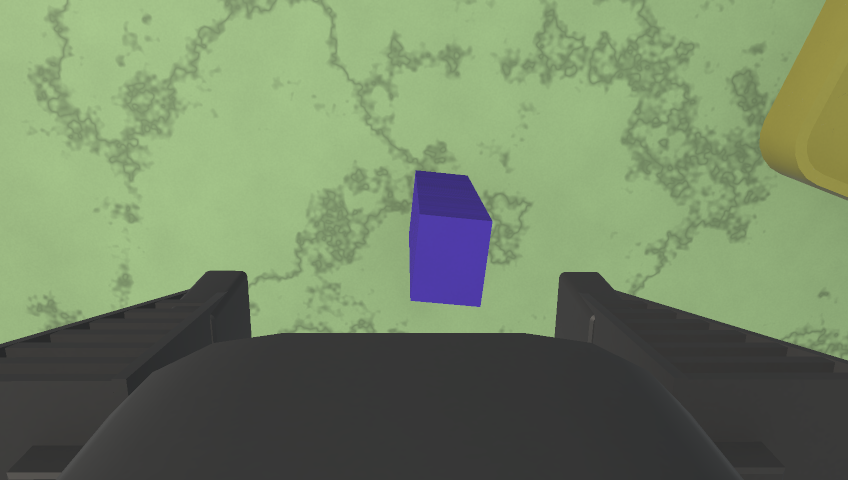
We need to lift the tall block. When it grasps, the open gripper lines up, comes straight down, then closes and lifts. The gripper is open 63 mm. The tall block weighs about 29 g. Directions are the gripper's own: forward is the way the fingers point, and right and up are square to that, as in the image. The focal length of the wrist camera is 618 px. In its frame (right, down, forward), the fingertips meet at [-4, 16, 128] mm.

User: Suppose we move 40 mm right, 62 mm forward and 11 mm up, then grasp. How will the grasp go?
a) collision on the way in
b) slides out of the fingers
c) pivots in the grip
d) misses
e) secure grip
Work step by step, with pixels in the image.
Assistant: Open fingertips: [434, 199] and [642, 201]
Their height above the table: 45 mm
Way in: a finger hits the tall block at [415, 253].
Answer: a

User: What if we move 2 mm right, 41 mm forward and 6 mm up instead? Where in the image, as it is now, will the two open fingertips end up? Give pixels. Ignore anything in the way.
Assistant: [293, 236] and [528, 237]

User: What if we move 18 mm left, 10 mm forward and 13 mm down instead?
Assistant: [184, 355] and [463, 354]
